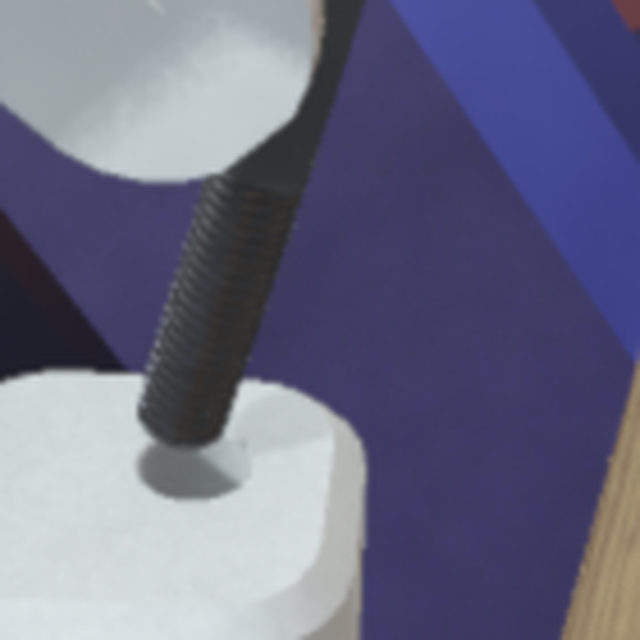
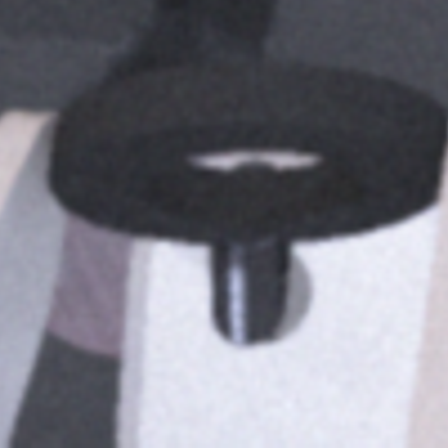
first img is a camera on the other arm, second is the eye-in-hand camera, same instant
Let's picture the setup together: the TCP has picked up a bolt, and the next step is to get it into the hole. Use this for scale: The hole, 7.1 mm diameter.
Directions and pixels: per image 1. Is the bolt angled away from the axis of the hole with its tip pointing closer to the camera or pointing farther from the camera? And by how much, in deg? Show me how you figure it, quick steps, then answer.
If it were straight, the bolt would be seen about 55° from end-on
It's seen about 47° from end-on
Its tail end leans 55 - 47 = 8° closer to the camera, so its tip points farther from the camera
=> 8 degrees farther
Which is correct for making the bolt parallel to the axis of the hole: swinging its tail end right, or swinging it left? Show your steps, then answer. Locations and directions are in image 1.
Tip at [181, 418]
20 mm back along its center line: [259, 170]
If it were straight, that would be at [179, 135]
The difference has a component of 78.8 px right
At about 17.13 px/mm, that's 78.8 / 17.13 = 4.6 mm
Its tail end leans asin(4.6 / 20) = 13° that way, so its tip points left
=> left
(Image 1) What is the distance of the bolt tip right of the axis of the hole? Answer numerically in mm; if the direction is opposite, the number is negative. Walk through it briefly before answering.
Tip at [181, 418], hole at [196, 463]
Gap along the axis ≈ 2.6 mm
Pushed straight in, it lands at [181, 453]
Its miss has a component of 14.6 px left
Scale that way ≈ 15.99 px/mm
Offset = 14.6 / 15.99 = 0.9 mm
=> -0.9
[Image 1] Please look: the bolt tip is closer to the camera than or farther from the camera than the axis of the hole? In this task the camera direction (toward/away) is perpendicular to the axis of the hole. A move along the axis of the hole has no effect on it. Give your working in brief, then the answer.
Tip at [181, 418], hole at [196, 463]
Gap along the axis ≈ 2.6 mm
Pushed straight in, it lands at [181, 453]
Its miss has a component of 10.5 px farther from the camera
Scale that way ≈ 9.64 px/mm
Offset = 10.5 / 9.64 = 1.1 mm
=> farther
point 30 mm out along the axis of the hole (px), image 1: [195, 30]
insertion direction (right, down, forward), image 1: [-0.05, 0.93, 0.38]
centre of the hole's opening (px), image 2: [265, 293]
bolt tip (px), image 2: [248, 308]
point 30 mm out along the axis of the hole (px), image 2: [211, 292]
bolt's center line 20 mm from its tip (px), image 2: [251, 231]
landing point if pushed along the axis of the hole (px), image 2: [253, 308]
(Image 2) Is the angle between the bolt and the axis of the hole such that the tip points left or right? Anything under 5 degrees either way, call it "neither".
left
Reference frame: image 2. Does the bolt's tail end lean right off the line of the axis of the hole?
yes
